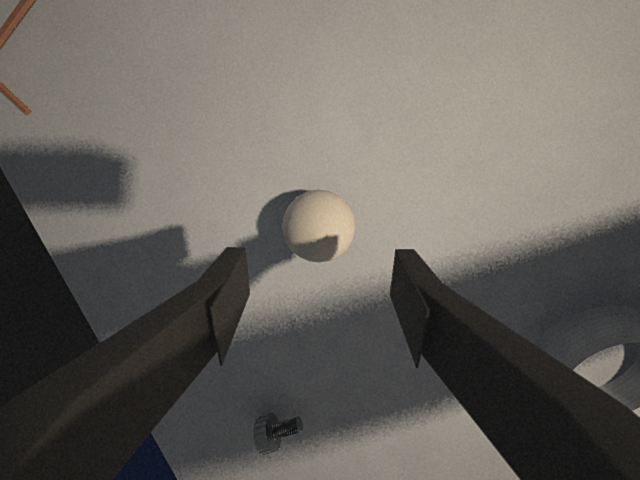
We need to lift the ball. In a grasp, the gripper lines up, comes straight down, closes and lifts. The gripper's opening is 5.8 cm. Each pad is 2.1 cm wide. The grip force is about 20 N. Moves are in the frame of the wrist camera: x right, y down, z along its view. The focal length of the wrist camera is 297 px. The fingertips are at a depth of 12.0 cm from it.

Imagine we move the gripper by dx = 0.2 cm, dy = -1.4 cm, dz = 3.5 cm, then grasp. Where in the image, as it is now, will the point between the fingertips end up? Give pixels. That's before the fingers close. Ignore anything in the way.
(323, 238)

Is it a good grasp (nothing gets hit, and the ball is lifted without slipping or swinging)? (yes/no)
no
